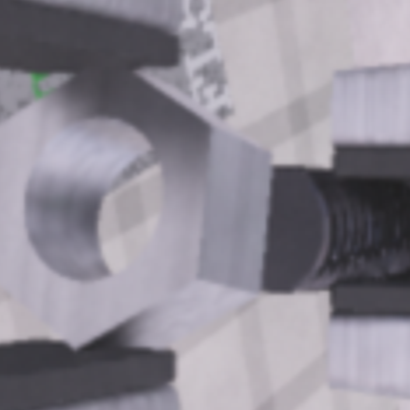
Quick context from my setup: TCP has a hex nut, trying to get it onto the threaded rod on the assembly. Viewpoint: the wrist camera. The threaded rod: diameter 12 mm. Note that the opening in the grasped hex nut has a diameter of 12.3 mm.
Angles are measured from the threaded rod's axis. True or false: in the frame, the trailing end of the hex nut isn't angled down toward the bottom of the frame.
True
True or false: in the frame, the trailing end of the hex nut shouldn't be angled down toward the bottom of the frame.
False
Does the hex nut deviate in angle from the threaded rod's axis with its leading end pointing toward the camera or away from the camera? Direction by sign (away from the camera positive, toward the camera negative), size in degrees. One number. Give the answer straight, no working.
5.3
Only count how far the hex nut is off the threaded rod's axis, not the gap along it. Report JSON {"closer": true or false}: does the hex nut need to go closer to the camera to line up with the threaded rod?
{"closer": true}
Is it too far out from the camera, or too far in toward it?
Too far out from the camera, 2.2 mm.
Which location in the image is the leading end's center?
(162, 221)
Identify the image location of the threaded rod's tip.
(271, 229)
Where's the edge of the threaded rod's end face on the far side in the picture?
(218, 229)
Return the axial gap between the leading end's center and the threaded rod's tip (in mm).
13.3 mm
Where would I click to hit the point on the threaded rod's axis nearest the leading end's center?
(184, 230)
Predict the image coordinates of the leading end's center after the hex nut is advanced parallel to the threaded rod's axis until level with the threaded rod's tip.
(250, 221)
